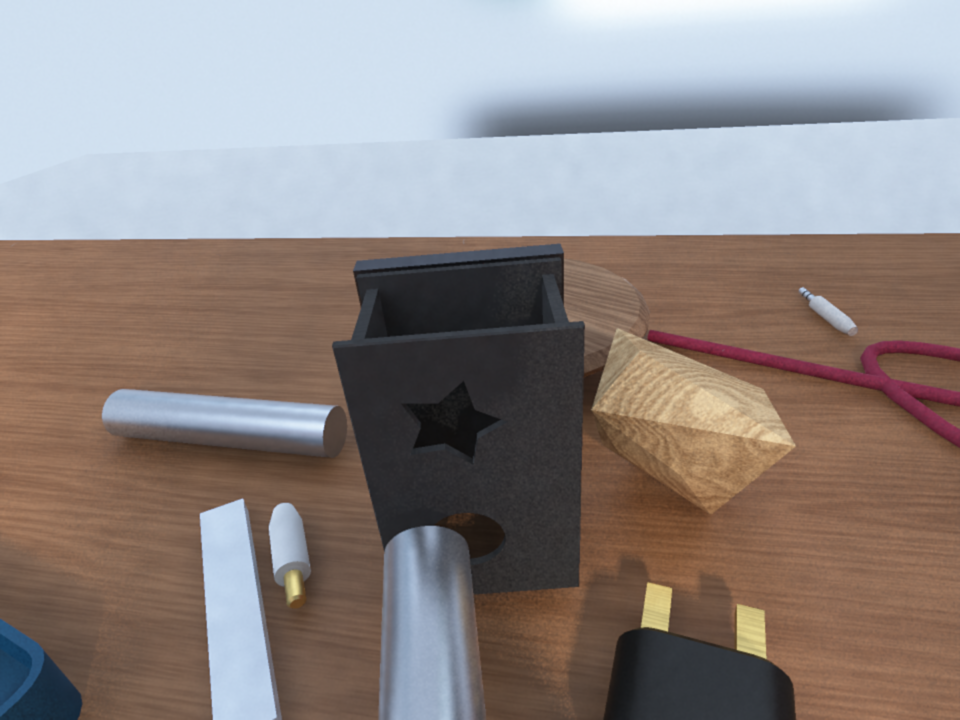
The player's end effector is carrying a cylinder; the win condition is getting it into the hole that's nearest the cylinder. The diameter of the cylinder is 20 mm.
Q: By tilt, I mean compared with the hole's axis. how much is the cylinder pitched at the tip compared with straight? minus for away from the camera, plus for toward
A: +3°
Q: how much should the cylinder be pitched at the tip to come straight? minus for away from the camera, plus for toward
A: -3°
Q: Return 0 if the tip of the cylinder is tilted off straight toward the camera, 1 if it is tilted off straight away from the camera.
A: 0
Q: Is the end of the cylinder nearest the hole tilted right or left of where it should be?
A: left
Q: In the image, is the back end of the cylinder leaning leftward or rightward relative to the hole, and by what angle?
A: Rightward, 5°
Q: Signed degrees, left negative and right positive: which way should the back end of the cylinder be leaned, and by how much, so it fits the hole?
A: -5°
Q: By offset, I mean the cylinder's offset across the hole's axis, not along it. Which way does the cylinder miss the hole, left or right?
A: left
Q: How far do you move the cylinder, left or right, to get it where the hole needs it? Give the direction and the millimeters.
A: 9.9 mm right
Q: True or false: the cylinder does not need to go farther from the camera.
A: False
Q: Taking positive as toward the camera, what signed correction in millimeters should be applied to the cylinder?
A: -8.1 mm
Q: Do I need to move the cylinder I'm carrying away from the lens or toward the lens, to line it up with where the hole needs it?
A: I need to move it away from the lens.
